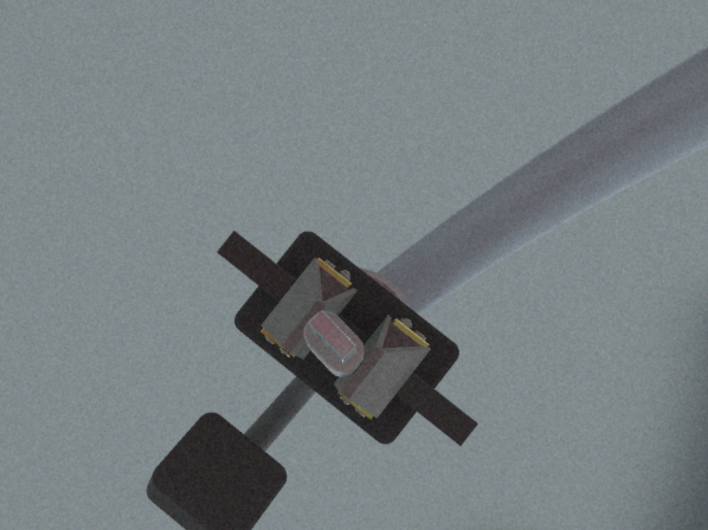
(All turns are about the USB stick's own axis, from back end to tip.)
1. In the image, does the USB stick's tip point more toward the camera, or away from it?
Toward
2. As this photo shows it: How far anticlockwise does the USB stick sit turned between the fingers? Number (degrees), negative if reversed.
-8
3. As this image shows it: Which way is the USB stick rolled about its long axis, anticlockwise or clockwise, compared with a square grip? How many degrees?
Clockwise, 8°
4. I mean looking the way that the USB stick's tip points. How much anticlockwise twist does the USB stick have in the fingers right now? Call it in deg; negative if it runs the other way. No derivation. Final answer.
8
